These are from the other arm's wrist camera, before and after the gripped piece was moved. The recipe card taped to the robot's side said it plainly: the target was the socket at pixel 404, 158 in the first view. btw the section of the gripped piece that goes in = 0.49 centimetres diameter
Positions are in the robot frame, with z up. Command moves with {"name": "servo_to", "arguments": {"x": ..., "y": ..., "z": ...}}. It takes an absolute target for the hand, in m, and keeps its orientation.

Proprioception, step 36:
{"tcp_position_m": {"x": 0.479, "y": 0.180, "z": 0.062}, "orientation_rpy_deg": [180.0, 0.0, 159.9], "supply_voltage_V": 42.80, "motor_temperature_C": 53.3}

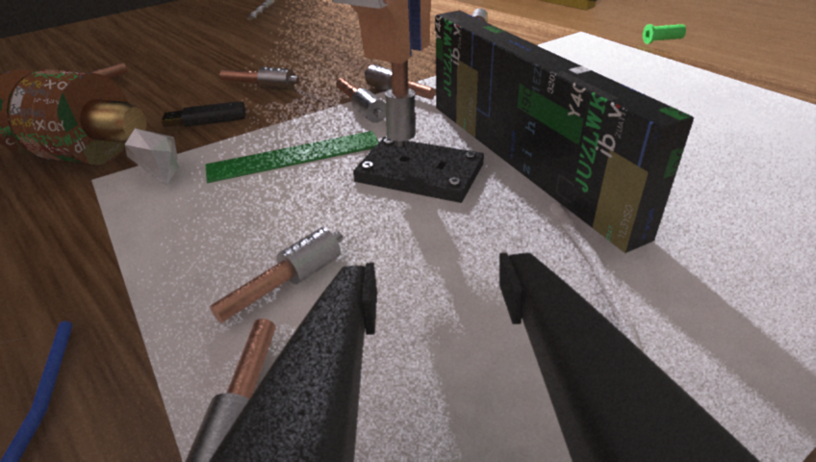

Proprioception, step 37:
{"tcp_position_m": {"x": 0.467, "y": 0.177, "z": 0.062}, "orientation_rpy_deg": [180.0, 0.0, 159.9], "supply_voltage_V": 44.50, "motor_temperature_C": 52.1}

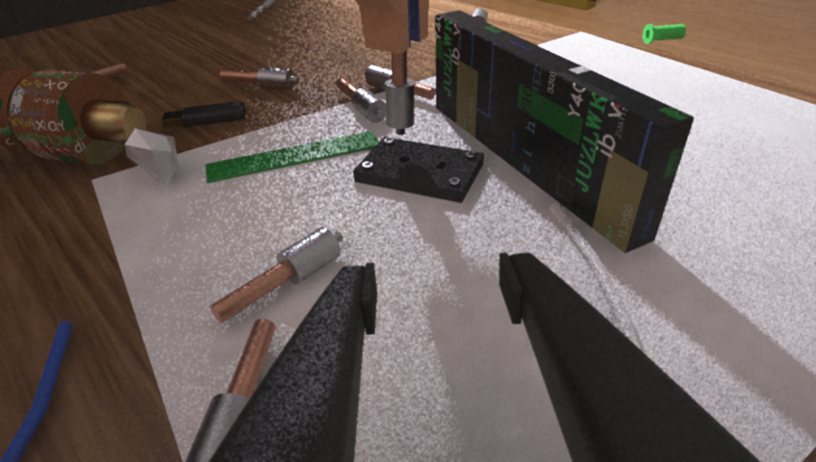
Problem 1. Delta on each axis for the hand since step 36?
{"x": -0.012, "y": -0.003, "z": 0.000}

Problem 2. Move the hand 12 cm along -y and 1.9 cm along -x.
{"name": "servo_to", "arguments": {"x": 0.448, "y": 0.057, "z": 0.062}}
